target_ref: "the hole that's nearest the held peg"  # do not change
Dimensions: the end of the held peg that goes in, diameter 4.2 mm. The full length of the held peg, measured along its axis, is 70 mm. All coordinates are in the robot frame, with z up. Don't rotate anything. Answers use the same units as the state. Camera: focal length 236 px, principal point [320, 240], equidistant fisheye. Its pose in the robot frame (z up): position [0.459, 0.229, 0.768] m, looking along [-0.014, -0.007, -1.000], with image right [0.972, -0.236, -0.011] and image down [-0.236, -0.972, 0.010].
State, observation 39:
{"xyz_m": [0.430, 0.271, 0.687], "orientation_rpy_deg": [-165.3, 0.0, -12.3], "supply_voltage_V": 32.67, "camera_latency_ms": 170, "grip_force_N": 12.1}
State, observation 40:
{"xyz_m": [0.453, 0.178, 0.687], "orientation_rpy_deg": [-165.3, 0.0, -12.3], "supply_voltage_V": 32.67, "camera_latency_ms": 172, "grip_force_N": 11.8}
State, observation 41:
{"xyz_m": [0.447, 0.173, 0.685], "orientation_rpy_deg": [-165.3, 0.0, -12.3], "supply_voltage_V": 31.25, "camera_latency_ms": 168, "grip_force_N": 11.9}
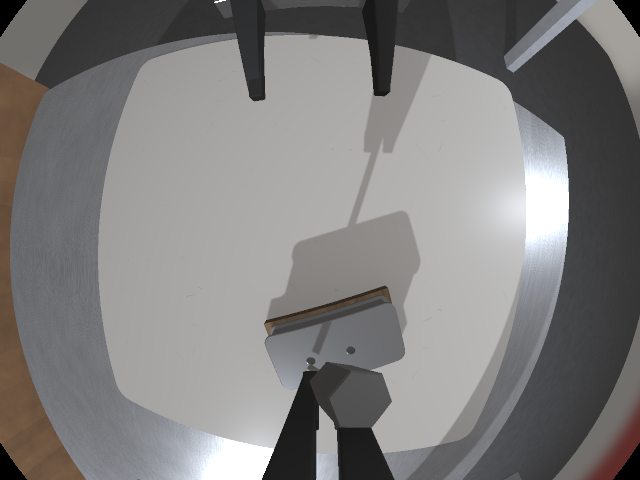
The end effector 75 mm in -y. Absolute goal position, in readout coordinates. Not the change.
[0.447, 0.098, 0.685]

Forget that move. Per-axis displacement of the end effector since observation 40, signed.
[-0.006, -0.005, -0.002]

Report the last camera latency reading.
168 ms

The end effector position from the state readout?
[0.447, 0.173, 0.685]
